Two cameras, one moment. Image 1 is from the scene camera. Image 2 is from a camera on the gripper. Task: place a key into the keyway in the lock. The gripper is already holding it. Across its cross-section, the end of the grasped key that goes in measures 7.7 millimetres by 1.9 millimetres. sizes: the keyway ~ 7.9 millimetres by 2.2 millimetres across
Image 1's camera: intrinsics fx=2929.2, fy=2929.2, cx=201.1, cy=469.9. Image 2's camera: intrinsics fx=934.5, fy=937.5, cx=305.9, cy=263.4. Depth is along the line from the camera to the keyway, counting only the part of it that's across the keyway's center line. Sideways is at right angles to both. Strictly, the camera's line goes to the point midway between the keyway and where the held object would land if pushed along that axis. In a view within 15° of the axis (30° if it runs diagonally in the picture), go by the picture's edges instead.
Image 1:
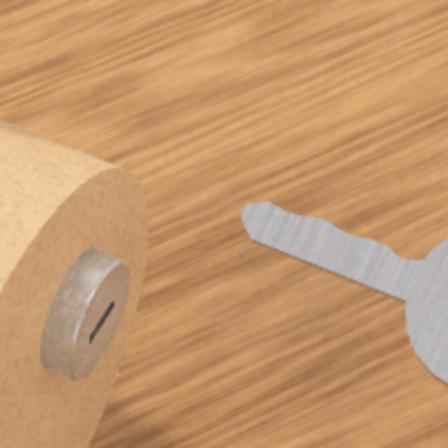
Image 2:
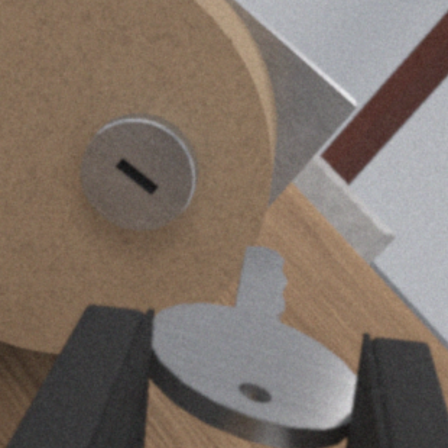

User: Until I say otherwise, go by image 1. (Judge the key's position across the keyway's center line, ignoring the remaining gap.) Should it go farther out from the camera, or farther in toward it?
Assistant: Farther in toward the camera, 6.8 mm.
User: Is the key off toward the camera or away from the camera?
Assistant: away from the camera
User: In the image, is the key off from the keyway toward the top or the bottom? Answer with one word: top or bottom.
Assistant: top
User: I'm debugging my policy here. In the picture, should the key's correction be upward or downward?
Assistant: Downward
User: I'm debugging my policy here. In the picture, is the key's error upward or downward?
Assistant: Upward
